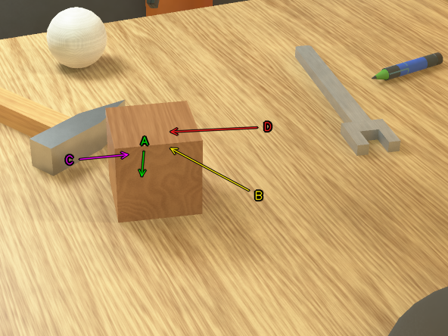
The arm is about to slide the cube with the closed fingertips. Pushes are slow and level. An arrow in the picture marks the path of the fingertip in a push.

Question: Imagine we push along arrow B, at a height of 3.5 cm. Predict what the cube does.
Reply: It slides, and turns counterclockwise by about 10° (seen from above).

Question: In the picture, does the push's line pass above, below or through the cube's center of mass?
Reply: Above it

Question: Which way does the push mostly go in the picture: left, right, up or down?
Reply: left

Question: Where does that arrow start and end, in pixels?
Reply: From [248, 190] to [170, 148]
